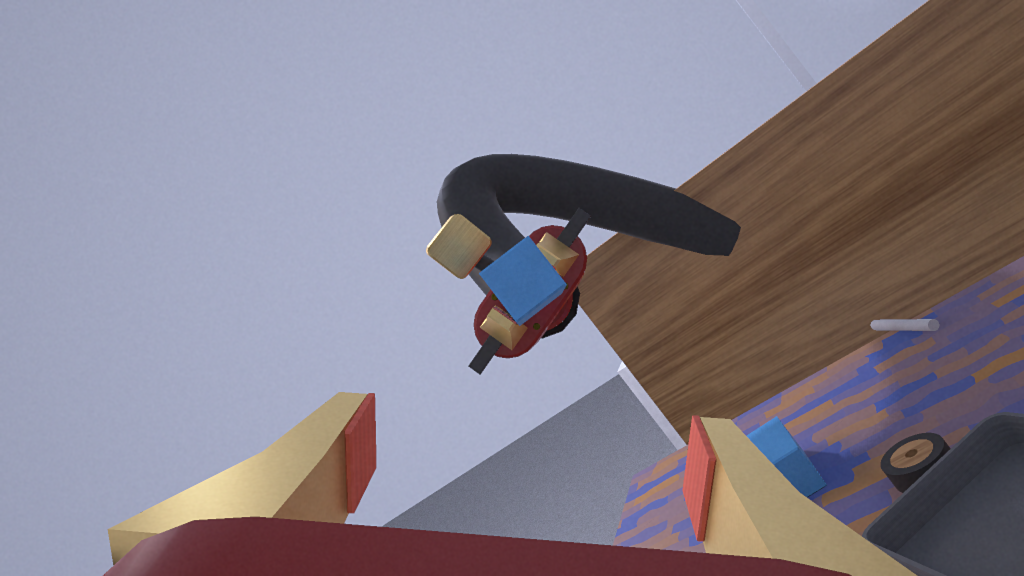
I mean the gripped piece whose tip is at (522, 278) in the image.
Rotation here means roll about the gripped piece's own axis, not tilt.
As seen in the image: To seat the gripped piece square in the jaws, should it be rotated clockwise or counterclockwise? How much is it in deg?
Counterclockwise, 17°
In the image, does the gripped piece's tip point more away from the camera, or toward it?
Toward
